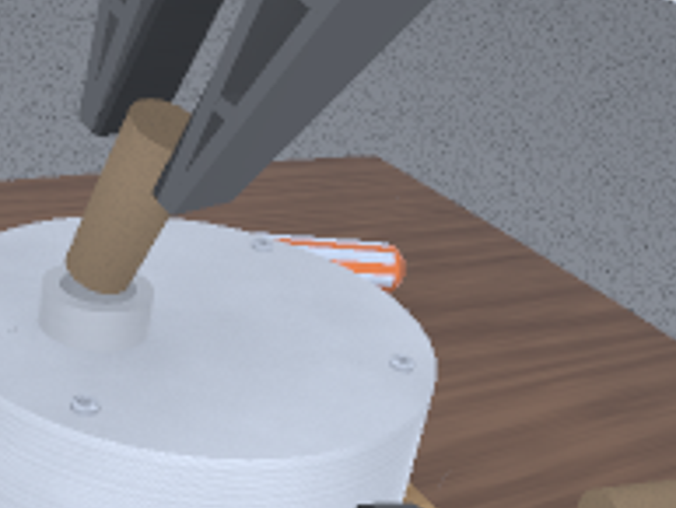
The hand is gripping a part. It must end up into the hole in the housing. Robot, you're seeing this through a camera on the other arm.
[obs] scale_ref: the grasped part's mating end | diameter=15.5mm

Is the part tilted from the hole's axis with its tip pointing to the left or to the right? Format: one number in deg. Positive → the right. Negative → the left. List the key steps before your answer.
Tip at (97,270)
30 mm back along its center line: (154,156)
If it were straight, that would be at (115,130)
The difference has a component of 42.1 px to the right
At about 5.24 px/mm, that's 42.1 / 5.24 = 8.0 mm
Its tail end leans asin(8.0 / 30) = 15° that way, so its tip points to the left
So: -15
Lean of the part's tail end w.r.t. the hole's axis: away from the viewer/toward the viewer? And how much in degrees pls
toward, 14 deg
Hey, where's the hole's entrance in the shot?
(98,286)
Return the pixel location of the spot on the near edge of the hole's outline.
(96,303)
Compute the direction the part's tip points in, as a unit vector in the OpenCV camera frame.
[-0.39, 0.67, 0.63]
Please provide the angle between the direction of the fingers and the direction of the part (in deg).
0 deg
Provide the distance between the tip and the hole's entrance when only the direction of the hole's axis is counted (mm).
3.9 mm
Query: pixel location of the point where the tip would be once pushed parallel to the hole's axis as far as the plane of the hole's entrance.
(95,287)
